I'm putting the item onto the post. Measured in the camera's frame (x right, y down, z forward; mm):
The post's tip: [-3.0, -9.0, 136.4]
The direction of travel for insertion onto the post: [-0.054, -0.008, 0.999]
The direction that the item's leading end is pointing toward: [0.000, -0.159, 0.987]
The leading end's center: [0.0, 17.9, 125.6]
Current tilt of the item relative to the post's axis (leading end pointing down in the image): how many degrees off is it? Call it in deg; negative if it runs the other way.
-9
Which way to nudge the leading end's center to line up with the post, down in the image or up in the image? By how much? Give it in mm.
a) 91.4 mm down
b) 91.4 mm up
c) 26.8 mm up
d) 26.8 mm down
c
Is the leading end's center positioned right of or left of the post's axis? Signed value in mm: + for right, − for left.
2.4
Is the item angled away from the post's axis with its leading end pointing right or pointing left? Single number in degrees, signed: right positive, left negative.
3
